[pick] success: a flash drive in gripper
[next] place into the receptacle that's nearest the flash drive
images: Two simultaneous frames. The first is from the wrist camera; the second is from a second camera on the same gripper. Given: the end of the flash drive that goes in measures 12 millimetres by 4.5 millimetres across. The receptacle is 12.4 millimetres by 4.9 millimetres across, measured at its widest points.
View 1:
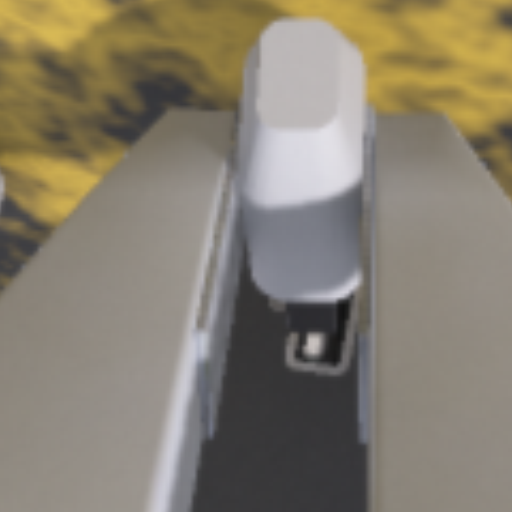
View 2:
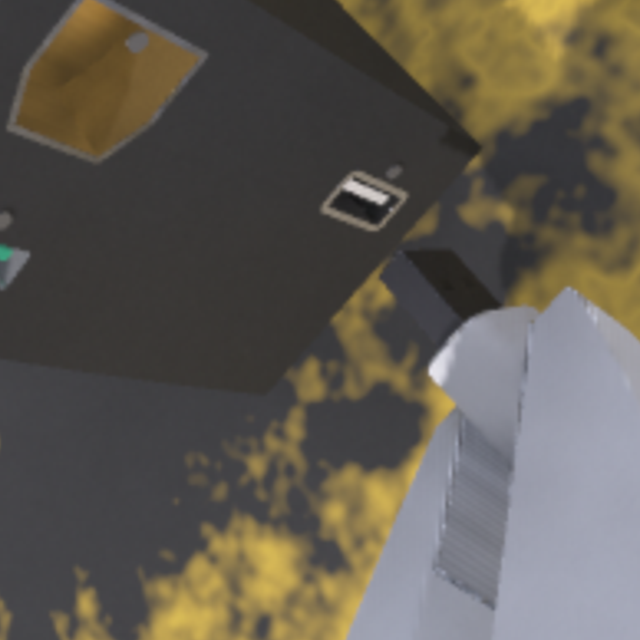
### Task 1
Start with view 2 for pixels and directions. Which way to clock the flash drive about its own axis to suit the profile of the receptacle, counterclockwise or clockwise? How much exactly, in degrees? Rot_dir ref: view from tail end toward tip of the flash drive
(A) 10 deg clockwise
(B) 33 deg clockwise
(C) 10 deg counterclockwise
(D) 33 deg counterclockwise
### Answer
A

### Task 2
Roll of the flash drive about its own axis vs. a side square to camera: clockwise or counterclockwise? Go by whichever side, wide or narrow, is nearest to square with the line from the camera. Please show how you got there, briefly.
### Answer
Across its tip, its midline runs from (403, 274) to (426, 248)
Square to the camera, that would run from (400, 274) to (429, 249)
So it's rolled about 24° counterclockwise
Answer: counterclockwise

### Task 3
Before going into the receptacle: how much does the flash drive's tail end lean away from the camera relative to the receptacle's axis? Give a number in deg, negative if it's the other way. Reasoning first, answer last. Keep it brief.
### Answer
If it were straight, the flash drive would be seen about 64° from end-on
It's seen about 70° from end-on
Its tail end leans 70 - 64 = 6° away from the camera, so its tip points towards the camera
Answer: 6

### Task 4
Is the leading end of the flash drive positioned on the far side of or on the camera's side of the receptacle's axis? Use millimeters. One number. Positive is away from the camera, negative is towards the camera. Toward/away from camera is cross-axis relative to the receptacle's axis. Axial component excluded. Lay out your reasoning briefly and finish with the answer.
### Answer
View 2: tip at (414, 261), receptacle at (365, 202)
View 1: tip at (314, 281), receptacle at (327, 310)
Let g be the gap along the axis, d the offset away from view 2's camera, and s the offset to the right in view 2
s ≈ -0.4 mm
In view 2 it looks 9.0 mm out along the axis: 0.87 g + 0.5 d = 9.0
In view 1 it looks -0.5 mm across the axis (right is positive): 0.62 d - 0.79 s = -0.5
Solving: g = 11.1 mm, d = -1.3 mm
Answer: -1.3

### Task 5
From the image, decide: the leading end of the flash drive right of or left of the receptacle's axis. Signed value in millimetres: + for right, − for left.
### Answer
-0.4
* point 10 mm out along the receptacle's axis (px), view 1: (317, 273)
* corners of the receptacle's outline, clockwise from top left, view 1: (315, 254), (360, 260), (339, 367), (293, 360)
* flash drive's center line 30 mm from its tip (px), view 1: (301, 108)
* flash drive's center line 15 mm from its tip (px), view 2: (497, 355)
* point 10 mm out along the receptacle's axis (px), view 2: (414, 256)
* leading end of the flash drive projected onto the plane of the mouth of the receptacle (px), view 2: (360, 200)
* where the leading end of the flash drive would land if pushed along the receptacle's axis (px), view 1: (325, 321)

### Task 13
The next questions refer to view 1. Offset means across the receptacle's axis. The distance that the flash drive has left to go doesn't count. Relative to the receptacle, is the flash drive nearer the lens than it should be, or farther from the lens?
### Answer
Nearer
